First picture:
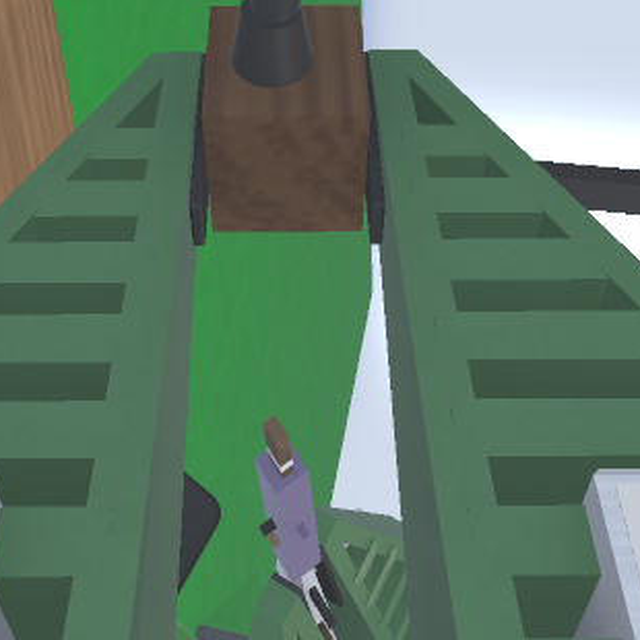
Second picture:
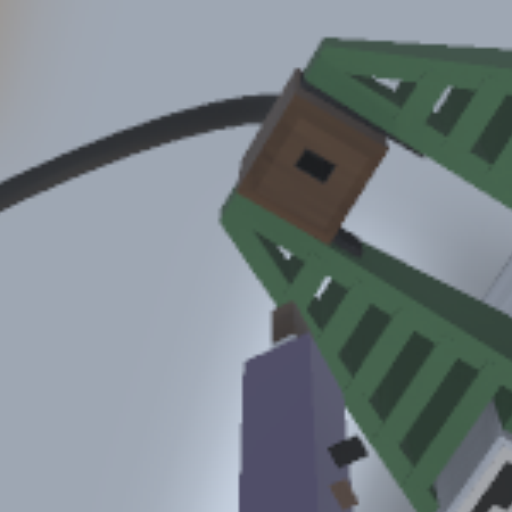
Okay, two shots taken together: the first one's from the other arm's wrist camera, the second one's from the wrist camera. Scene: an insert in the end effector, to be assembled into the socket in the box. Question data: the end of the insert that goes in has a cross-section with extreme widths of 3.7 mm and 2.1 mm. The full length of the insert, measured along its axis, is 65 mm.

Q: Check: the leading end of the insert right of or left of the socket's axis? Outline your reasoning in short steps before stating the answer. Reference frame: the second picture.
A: Tip at [292, 322], socket at [315, 166]
Gap along the axis ≈ 61.5 mm
Pushed straight in, it lands at [299, 147]
Its miss has a component of 16.2 px left
Scale that way ≈ 8.33 px/mm
Offset = 16.2 / 8.33 = 1.9 mm
Final answer: left
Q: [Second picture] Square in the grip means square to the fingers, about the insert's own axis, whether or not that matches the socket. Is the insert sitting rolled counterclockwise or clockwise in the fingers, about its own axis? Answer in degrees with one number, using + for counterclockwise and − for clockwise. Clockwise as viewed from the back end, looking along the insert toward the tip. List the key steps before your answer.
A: Across its tip, its midline runs from [281, 327] to [303, 317]
Square in the fingers, that would run from [279, 322] to [304, 321]
So it's rolled about 25° counterclockwise
Final answer: 25
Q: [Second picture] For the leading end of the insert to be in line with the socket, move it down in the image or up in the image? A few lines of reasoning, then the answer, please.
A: Tip at [292, 322], socket at [315, 166]
Gap along the axis ≈ 61.5 mm
Pushed straight in, it lands at [299, 147]
Its miss has a component of 18.6 px up in the image
Scale that way ≈ 8.14 px/mm
Offset = 18.6 / 8.14 = 2.3 mm
Final answer: down
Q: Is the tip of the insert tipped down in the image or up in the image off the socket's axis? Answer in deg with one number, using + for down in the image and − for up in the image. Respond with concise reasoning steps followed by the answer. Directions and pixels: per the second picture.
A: Tip at [292, 322]
20 mm back along its center line: [295, 442]
If it were straight, that would be at [288, 417]
The difference has a component of 25.9 px down in the image
At about 12.76 px/mm, that's 25.9 / 12.76 = 2.0 mm
Its back end leans asin(2.0 / 20) = 6° that way, so its tip points up in the image
Final answer: -6
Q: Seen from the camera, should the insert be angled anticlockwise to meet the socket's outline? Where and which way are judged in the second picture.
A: Yes
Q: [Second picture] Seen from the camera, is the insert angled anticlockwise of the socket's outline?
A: No
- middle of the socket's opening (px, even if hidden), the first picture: [275, 182]
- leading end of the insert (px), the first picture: [275, 429]
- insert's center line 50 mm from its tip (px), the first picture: [301, 583]
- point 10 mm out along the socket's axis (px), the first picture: [277, 239]
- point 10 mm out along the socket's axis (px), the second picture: [315, 187]
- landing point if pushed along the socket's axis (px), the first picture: [266, 159]
